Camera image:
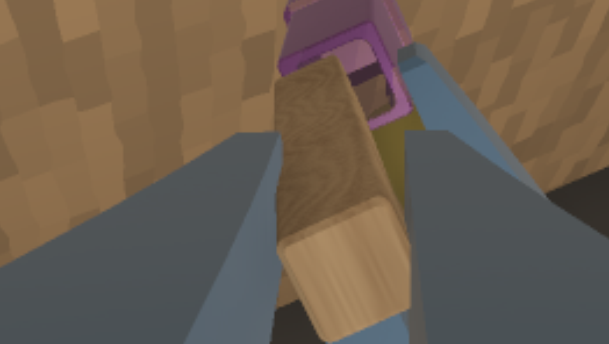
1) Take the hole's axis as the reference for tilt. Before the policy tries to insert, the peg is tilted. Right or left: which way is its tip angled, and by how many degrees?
Left, 4.3 degrees
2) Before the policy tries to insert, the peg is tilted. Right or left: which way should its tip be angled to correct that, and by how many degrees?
Right, 4.3 degrees
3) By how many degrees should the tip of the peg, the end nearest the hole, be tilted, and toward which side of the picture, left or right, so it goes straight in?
4.3° to the right
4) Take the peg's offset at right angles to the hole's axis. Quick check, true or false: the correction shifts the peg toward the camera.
True
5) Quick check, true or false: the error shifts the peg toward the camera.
False
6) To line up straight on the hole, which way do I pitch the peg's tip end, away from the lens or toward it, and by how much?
Toward the lens, 5.7°
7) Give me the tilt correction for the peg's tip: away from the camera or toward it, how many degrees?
Toward the camera, 5.7°
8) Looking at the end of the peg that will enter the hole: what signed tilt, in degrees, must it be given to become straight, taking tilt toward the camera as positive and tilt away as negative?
5.7°
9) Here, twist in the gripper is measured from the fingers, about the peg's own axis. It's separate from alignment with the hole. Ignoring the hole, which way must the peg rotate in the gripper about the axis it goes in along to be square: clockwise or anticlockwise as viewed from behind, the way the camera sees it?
clockwise
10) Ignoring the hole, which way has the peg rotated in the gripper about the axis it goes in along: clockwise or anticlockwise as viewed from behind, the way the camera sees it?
anticlockwise
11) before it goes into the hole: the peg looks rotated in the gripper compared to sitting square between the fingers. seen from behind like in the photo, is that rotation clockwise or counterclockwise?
counterclockwise
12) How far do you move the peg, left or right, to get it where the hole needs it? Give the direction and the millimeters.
4.0 mm right
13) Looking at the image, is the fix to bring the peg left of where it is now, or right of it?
The fix is to bring it right.
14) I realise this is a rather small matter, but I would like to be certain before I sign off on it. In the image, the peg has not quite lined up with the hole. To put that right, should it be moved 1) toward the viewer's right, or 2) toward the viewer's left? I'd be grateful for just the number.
1
